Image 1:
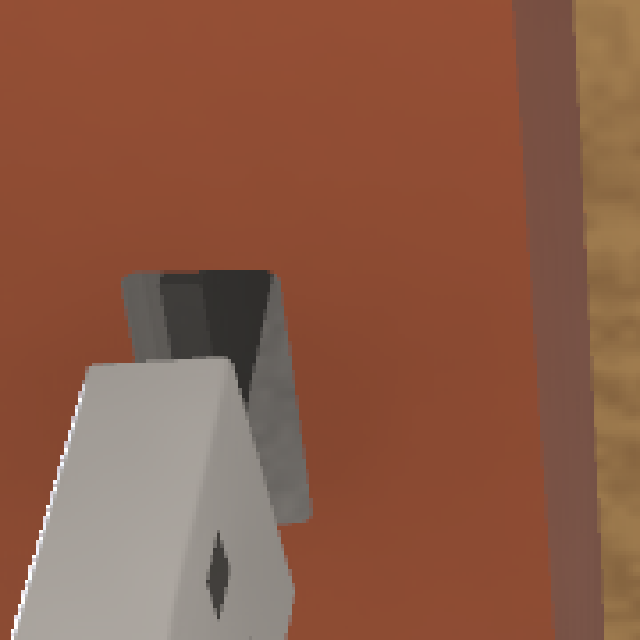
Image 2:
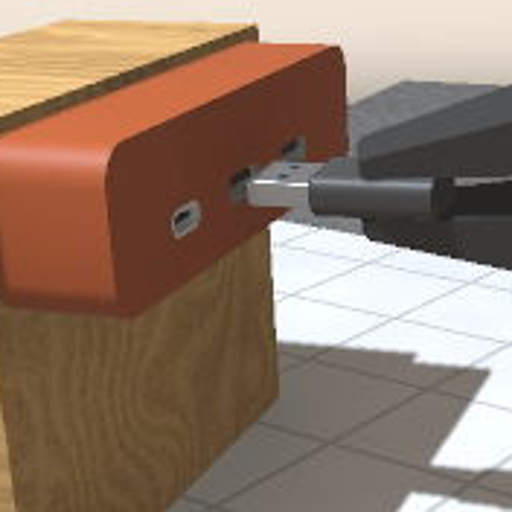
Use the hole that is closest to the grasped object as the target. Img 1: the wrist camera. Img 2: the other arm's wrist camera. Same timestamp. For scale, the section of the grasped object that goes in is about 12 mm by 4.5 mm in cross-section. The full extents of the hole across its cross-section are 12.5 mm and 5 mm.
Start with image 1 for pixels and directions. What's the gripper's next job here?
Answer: Roll the grasped object 4.2° clockwise, as seen from its rear end. Then slide it straight in.
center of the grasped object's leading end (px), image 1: (196, 479)
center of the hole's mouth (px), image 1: (220, 402)
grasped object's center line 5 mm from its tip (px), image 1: (165, 614)
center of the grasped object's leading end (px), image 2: (260, 183)
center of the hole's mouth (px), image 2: (244, 183)
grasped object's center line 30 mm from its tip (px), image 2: (420, 189)
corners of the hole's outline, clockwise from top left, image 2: (229, 178), (257, 162), (258, 188), (231, 206)
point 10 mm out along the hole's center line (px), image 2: (296, 186)
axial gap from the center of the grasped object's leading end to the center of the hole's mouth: 3.1 mm
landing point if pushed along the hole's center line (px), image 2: (244, 182)
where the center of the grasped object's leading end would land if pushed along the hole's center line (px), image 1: (212, 403)

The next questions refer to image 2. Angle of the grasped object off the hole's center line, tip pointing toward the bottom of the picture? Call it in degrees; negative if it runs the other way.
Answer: 0.8
